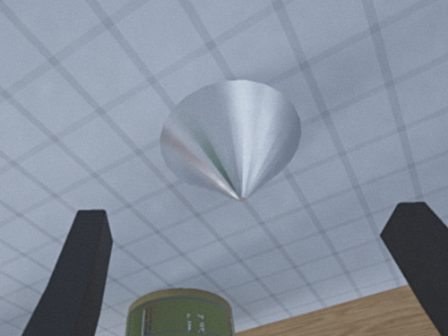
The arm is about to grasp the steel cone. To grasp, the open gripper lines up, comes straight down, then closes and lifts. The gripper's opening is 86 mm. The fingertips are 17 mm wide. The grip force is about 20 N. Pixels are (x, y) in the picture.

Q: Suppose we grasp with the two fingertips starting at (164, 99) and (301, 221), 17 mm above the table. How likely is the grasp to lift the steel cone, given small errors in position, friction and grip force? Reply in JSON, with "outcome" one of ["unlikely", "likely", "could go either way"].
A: {"outcome": "unlikely"}
